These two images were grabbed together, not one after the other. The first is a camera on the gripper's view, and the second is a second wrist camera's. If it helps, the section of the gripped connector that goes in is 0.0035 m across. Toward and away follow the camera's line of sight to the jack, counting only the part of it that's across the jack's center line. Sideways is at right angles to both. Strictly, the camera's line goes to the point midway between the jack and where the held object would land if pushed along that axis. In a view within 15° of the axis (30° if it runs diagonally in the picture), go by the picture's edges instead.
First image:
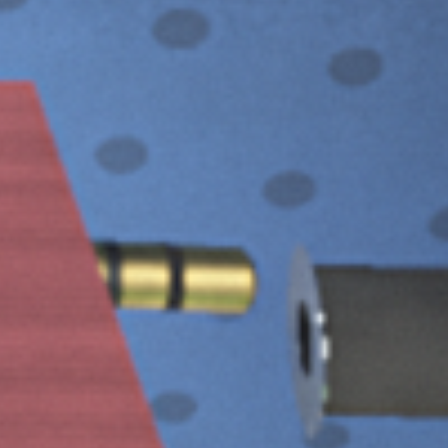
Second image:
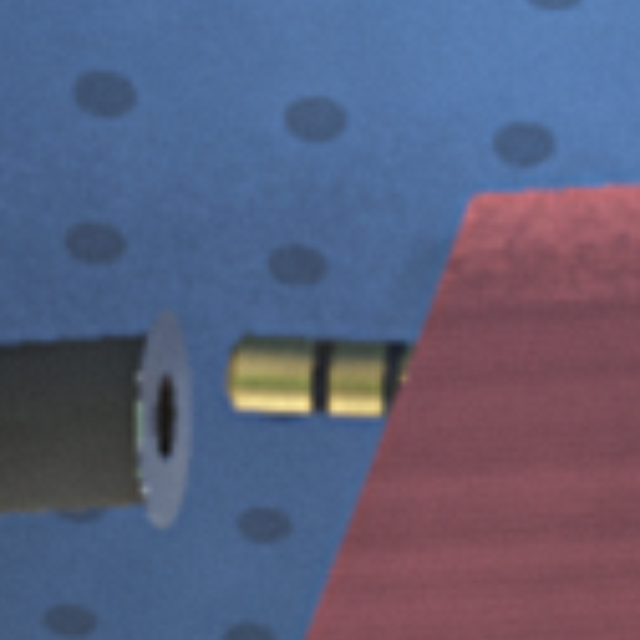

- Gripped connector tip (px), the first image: [250, 280]
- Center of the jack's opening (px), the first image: [305, 338]
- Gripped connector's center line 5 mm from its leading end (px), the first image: [164, 276]
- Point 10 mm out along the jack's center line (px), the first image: [124, 334]
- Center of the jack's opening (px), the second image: [165, 417]
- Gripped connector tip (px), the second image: [231, 370]
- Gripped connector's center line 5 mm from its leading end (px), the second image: [331, 375]
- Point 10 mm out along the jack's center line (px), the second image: [370, 404]
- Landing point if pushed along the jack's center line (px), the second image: [179, 373]
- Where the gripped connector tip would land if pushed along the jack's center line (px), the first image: [297, 281]
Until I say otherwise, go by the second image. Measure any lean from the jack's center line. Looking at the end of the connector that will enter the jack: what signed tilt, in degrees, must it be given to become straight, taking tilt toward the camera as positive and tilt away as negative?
-3°
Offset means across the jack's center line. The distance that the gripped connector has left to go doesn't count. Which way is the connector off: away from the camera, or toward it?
away
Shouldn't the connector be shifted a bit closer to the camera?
Yes
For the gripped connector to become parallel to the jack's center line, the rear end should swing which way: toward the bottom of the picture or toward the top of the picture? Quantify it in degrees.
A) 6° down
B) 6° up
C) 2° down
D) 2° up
B
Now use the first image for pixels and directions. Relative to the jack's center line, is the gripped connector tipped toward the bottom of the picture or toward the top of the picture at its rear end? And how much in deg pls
Up, 1°
